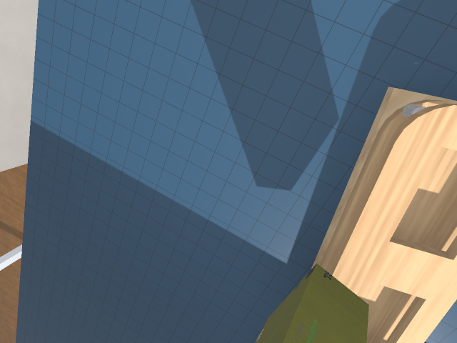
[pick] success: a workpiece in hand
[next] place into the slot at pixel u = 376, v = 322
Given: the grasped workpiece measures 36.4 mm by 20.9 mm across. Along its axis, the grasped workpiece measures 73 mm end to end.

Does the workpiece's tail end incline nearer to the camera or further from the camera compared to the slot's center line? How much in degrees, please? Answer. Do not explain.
Nearer, 12°

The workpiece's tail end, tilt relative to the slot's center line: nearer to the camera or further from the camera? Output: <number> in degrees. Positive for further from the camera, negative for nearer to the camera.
-12

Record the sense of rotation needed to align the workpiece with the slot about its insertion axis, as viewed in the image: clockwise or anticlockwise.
anticlockwise

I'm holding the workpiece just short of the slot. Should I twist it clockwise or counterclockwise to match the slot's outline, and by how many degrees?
Counterclockwise, 15 degrees.

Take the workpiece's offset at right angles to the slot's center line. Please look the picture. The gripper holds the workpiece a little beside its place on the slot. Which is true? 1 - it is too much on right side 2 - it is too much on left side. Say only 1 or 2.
2

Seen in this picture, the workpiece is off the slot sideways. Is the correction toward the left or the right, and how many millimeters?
Toward the right, 22.7 mm

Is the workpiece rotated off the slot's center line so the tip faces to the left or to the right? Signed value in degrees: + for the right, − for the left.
14

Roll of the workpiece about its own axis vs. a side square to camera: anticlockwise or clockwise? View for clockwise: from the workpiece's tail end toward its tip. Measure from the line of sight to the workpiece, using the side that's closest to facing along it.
Clockwise

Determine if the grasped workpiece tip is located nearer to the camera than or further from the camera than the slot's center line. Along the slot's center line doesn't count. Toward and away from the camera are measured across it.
Nearer

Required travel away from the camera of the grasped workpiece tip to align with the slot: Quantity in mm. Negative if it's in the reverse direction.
18.7
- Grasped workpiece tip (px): (313, 311)
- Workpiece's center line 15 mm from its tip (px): (303, 339)
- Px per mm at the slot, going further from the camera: 1.8
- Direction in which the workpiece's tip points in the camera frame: [0.51, -0.18, 0.84]
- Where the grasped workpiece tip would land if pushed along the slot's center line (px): (311, 290)
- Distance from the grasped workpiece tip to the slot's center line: 29.4 mm
